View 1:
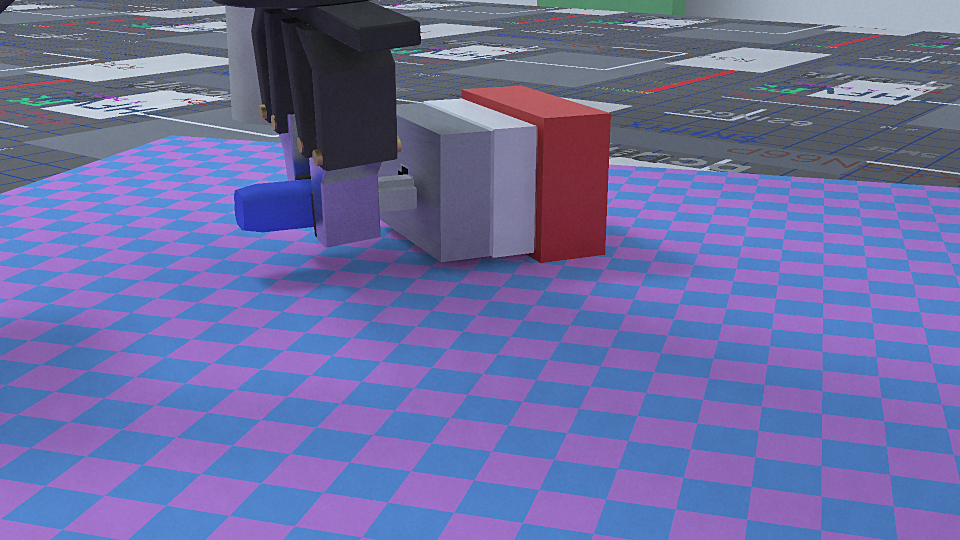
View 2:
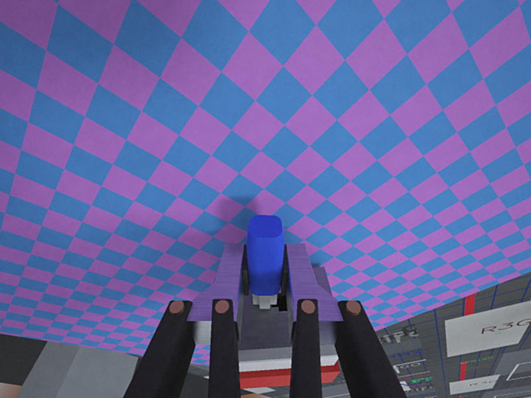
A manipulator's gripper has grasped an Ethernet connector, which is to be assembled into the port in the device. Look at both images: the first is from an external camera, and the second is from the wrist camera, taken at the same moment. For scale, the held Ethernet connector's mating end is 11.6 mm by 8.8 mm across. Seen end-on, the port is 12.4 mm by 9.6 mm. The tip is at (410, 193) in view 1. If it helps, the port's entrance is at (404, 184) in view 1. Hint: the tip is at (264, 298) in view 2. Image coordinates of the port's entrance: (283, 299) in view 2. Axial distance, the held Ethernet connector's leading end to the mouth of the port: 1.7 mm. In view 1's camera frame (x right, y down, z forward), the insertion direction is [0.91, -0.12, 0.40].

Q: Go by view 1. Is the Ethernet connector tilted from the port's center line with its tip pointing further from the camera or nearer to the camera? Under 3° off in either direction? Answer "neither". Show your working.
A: Tip at (410, 193)
50 mm back along its center line: (254, 208)
If it were straight, that would be at (254, 208)
The difference has a component of 0.0 px further from the camera
At about 0.75 px/mm, that's 0.0 / 0.75 = 0.0 mm
Its back end leans asin(0.0 / 50) = 0° that way
Final answer: neither

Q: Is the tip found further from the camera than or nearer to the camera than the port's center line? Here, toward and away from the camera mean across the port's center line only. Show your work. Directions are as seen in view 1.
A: View 1: tip at (410, 193), port at (404, 184)
View 2: tip at (264, 298), port at (283, 299)
Let g be the gap along the axis, d the offset away from view 1's camera, and s the offset downward in view 1
s ≈ 2.8 mm
In view 1 it looks -1.5 mm out along the axis: 0.94 g + 0.34 d = -1.5
In view 2 it looks -9.3 mm across the axis (right is positive): 0.89 d - 0.46 s = -9.3
Solving: g = 1.7 mm, d = -9.0 mm
Final answer: nearer
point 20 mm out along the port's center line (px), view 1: (345, 190)
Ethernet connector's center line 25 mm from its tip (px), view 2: (265, 271)
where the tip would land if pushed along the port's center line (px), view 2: (264, 299)
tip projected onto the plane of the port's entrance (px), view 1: (415, 192)
